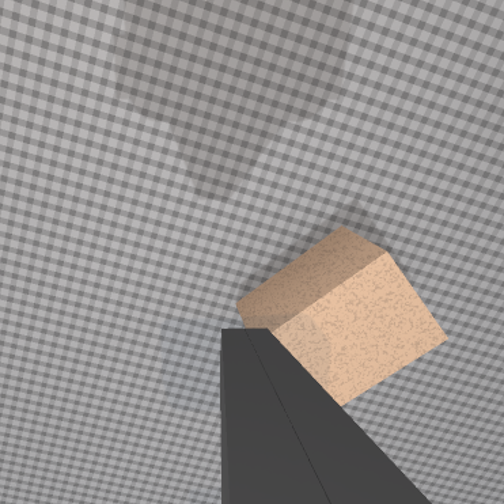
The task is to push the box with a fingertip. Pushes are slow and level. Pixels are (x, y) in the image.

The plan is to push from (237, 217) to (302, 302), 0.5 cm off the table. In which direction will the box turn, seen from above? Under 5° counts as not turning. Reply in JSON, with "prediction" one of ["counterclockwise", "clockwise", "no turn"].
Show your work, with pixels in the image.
In the image, it goes mostly down.
The center of mass is at (331, 319). Projected to the push's height, it's at (318, 304).
The push's line passes left of the center of mass.
Pushing down, left of the center of mass, turns it counterclockwise.
Answer: {"prediction": "counterclockwise"}
